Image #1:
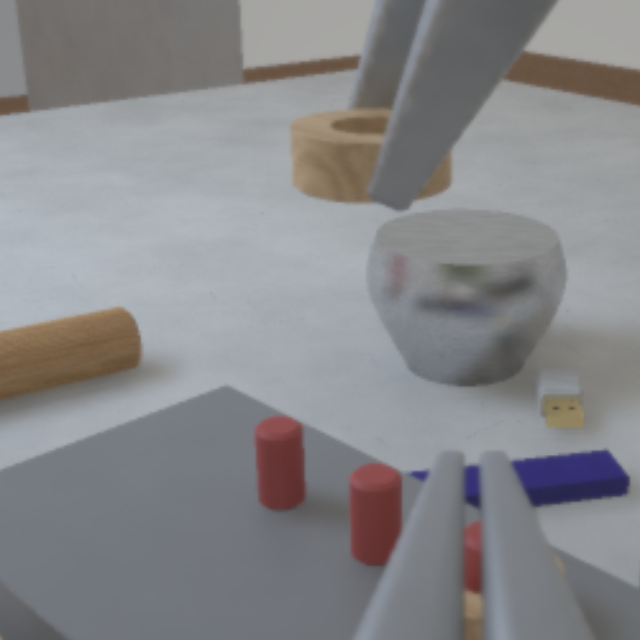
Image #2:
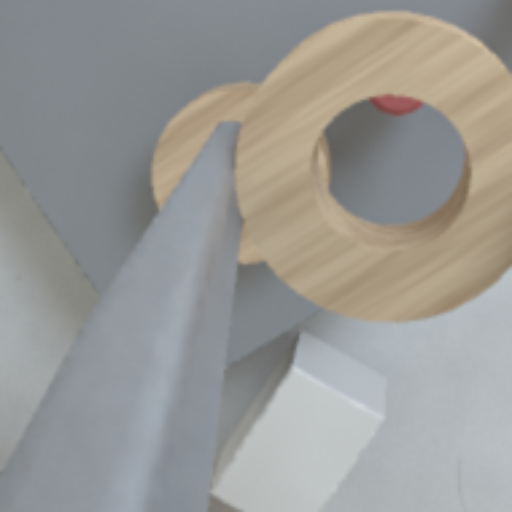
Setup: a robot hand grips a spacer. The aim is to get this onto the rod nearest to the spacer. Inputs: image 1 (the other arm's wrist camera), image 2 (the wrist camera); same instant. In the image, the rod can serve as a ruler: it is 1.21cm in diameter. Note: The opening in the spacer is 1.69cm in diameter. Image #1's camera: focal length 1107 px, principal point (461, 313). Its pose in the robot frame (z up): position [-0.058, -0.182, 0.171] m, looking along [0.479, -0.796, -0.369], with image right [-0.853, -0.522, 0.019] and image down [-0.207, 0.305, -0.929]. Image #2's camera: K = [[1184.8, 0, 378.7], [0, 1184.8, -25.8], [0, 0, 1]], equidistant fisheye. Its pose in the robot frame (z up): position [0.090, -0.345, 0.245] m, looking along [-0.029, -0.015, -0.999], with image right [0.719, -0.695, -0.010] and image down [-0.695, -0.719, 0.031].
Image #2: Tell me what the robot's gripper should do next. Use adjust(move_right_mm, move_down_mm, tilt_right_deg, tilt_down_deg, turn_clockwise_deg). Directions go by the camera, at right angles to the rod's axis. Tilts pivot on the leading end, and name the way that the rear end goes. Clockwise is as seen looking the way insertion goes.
adjust(1.2, 0.1, 0, 0, 0)
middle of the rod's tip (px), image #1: (375, 473)
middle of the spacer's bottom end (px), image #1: (372, 182)
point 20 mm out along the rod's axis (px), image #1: (374, 395)
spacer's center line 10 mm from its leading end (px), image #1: (371, 134)
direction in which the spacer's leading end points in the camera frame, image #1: [-0.02, 0.93, 0.37]
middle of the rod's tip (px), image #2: (398, 82)
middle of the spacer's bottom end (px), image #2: (391, 154)
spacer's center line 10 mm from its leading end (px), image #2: (390, 171)
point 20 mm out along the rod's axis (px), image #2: (399, 97)
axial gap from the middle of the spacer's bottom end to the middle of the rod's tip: 69.4 mm
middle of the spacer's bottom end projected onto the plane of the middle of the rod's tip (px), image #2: (391, 81)
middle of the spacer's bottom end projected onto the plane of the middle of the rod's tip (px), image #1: (375, 476)
